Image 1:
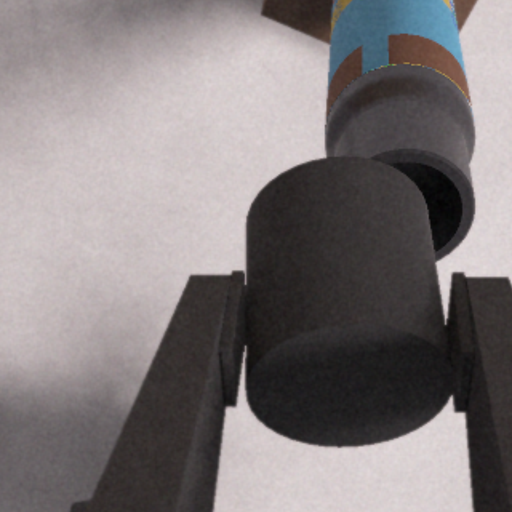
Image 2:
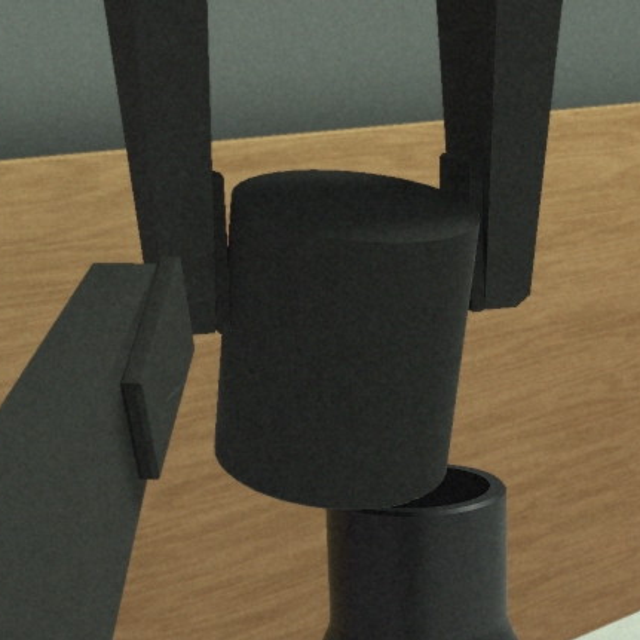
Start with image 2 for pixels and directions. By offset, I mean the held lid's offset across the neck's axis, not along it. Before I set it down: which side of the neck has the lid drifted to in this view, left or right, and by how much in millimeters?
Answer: Left, 9.4 millimeters

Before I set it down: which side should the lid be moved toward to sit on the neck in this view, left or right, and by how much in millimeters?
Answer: Right, 9.4 millimeters

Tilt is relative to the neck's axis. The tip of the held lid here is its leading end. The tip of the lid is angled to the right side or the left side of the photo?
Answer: It is angled to the left side.

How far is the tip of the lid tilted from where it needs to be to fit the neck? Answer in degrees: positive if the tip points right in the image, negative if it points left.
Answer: -8°

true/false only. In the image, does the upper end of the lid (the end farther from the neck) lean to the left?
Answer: false

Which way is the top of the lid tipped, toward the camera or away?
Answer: toward

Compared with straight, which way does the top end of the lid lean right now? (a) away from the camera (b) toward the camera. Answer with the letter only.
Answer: b

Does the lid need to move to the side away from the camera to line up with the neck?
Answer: Yes

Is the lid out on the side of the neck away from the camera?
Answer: No
